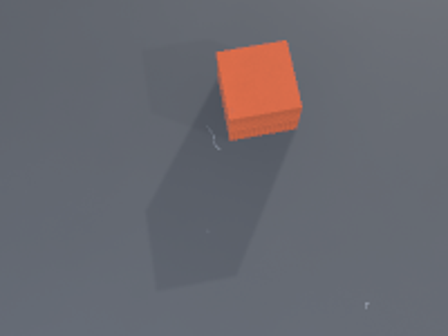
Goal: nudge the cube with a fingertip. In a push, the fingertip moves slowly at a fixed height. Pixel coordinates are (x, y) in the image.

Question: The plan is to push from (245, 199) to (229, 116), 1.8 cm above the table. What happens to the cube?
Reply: It slides, and turns clockwise by about 20° (seen from above).
